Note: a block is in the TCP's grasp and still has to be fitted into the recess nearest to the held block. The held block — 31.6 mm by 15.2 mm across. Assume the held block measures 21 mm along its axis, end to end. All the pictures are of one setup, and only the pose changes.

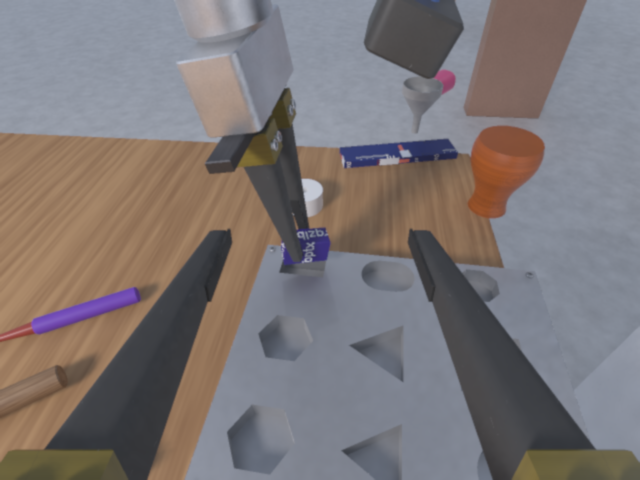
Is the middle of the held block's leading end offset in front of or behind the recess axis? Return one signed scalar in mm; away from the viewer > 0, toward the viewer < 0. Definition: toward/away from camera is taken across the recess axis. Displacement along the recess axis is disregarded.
2

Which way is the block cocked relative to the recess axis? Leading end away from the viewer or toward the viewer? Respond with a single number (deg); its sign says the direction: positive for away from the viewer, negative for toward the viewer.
3

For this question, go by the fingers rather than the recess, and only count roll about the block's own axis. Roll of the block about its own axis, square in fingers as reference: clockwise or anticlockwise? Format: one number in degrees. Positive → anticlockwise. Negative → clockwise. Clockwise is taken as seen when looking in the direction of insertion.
22

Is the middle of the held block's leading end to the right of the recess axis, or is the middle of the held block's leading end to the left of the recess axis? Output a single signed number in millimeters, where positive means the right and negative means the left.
1

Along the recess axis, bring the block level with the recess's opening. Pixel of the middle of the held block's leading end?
(304, 264)

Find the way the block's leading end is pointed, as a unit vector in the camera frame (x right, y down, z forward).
[-0.12, 0.68, 0.72]

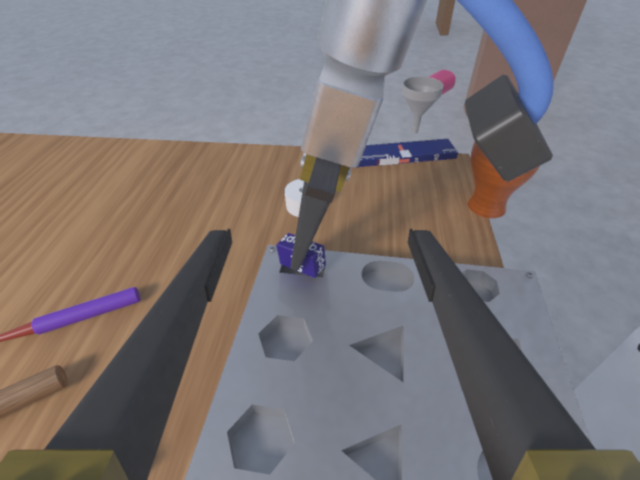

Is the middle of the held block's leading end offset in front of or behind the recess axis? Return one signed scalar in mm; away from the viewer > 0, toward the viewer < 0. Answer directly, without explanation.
0

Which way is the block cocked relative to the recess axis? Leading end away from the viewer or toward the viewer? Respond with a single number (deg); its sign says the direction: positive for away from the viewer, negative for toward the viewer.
-4

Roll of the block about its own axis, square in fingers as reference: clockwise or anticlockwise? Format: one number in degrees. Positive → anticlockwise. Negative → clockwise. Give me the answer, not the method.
-23

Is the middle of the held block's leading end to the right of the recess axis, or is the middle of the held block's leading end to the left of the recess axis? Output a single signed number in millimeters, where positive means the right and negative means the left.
0

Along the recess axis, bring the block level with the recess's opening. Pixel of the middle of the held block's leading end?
(303, 266)

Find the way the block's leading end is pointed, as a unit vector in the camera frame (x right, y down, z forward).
[0.08, 0.76, 0.65]

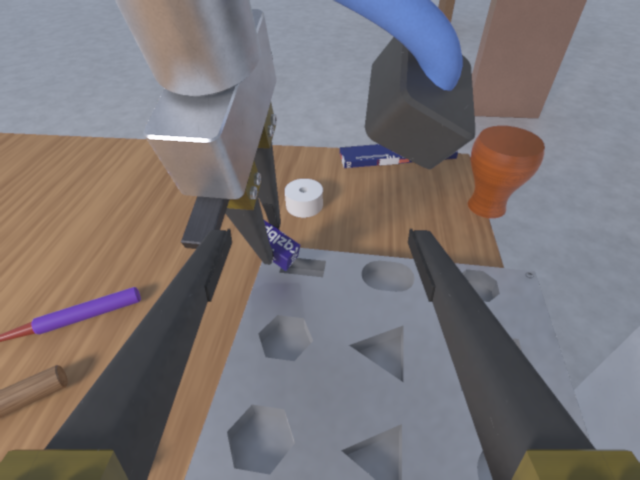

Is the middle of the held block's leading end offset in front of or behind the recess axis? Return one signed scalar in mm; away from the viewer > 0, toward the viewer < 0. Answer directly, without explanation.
6

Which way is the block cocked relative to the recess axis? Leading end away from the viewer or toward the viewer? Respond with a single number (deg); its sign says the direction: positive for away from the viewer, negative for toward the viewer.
20

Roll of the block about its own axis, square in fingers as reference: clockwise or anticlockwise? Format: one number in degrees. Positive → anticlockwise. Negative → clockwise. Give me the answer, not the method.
-26

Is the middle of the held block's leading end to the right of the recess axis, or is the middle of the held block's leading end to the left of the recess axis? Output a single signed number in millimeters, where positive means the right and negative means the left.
-19

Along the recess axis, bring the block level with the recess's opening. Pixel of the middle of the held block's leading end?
(276, 264)

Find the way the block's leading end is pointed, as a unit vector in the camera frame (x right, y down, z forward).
[-0.13, 0.44, 0.89]

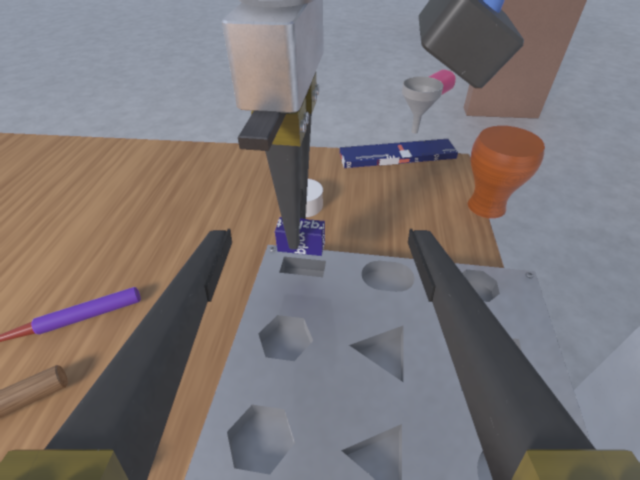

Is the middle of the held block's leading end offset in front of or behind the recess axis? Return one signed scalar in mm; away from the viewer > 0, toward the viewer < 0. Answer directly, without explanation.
0

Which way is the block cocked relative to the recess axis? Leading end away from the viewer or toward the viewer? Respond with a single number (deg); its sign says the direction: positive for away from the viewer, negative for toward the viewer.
0

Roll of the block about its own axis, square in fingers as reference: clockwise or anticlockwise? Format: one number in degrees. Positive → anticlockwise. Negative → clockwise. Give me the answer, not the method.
0

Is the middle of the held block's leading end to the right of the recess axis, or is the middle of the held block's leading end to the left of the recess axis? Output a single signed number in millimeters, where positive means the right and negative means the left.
0

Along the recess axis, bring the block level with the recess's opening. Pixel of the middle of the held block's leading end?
(302, 266)

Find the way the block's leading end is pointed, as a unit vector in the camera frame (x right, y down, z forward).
[0.02, 0.71, 0.70]

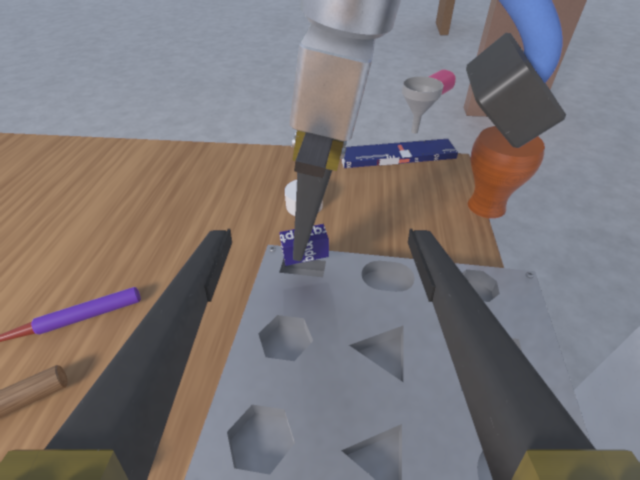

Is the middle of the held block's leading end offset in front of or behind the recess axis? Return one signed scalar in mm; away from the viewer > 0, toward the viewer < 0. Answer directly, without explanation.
-1

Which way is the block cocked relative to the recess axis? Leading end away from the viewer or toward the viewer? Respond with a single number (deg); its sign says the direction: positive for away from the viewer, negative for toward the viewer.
5

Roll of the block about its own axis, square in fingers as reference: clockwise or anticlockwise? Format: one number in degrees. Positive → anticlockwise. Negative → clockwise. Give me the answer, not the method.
22

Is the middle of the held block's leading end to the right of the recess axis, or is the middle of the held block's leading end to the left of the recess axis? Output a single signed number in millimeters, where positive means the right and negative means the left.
2

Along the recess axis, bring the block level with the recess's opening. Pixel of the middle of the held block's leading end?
(306, 267)

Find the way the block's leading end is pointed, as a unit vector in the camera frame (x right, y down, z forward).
[0.02, 0.65, 0.76]

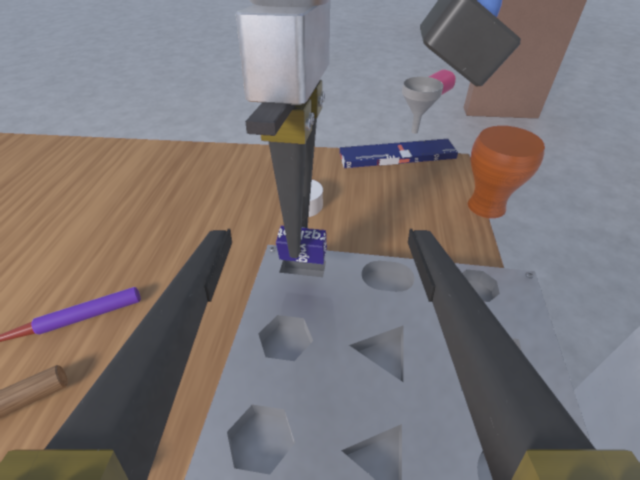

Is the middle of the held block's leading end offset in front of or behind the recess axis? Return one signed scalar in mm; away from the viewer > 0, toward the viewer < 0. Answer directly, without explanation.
-3

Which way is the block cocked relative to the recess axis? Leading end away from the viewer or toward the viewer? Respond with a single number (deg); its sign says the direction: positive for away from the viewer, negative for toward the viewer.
7

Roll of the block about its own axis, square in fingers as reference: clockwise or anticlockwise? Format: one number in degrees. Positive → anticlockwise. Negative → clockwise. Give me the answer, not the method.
0

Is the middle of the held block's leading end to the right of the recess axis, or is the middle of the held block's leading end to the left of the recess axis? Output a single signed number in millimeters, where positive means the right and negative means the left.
1

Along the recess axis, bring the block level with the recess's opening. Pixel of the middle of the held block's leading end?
(304, 270)

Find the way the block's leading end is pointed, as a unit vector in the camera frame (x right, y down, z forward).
[0.04, 0.62, 0.79]
